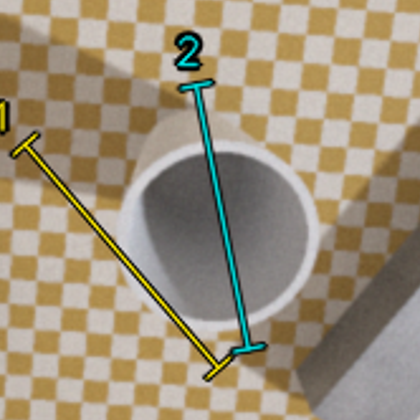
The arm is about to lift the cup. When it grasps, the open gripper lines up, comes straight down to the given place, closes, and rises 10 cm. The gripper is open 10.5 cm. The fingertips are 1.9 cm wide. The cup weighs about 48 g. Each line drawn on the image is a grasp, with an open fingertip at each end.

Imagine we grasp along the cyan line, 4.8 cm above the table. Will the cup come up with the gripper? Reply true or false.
true
